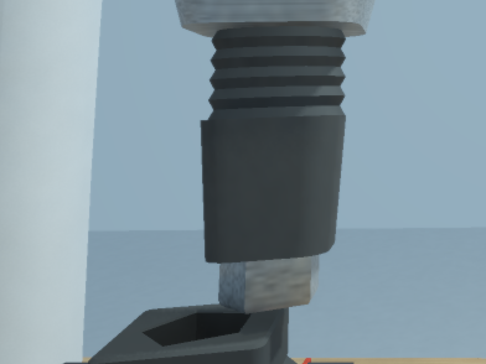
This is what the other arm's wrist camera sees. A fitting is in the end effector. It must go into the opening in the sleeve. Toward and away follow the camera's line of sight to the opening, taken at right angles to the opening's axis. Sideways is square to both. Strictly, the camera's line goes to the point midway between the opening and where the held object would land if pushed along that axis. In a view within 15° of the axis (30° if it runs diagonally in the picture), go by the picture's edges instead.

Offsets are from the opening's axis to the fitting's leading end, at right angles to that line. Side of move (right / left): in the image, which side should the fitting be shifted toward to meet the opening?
Left

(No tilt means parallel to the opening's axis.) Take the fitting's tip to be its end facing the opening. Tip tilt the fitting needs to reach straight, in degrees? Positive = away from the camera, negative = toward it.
+4°

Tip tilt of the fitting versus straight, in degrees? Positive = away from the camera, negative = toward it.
-4°

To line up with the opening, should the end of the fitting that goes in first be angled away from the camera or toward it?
away
